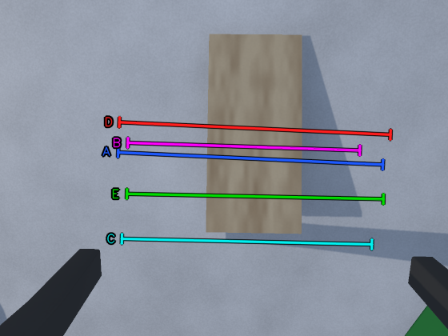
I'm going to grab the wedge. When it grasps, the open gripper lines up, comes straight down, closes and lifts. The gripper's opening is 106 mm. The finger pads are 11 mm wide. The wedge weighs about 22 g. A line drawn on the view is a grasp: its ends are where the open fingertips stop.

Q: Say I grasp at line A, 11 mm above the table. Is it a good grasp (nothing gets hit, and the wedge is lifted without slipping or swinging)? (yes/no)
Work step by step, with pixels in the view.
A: Open fingertips: [118, 152] and [382, 164]
Way in: clear.
The fingers overlap it by 7 mm from their tips.
Width at the pads: 36 mm
Once gripped, the pads press on it head-on.
Weight: about 22 g
Center of mass: [252, 153], 2 mm horizontally from the middle of where it's gripped
The pads can hold that.
Answer: yes
